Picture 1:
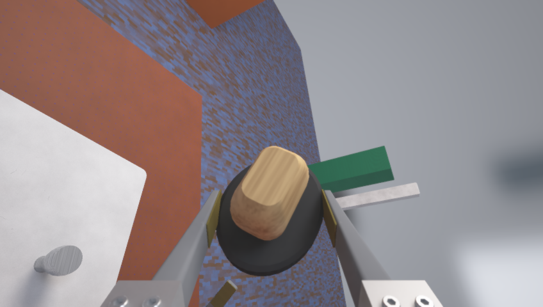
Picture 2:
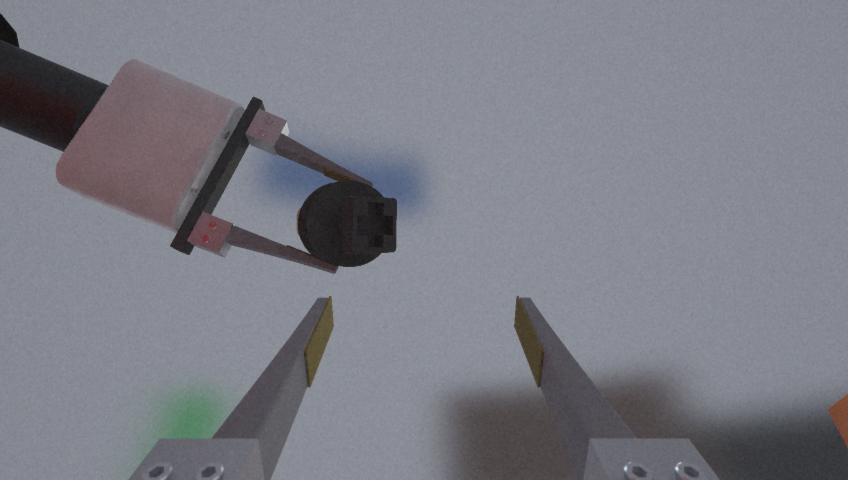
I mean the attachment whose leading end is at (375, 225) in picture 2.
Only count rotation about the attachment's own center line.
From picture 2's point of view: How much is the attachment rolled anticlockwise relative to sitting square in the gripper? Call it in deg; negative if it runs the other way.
27
